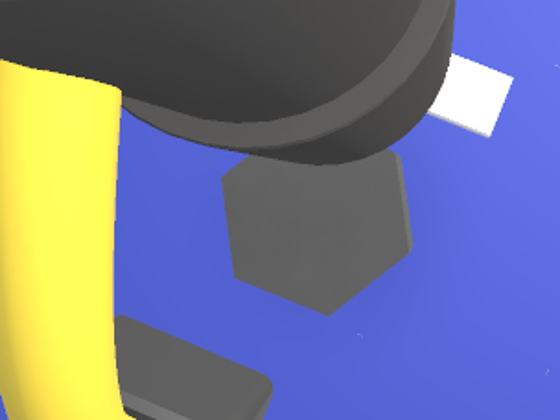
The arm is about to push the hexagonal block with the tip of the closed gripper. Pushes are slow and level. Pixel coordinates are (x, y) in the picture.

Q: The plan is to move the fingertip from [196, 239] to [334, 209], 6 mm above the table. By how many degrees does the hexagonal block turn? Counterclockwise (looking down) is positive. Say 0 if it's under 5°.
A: 0

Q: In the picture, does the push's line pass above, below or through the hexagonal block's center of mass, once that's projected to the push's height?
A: Through it

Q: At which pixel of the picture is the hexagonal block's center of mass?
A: [323, 213]
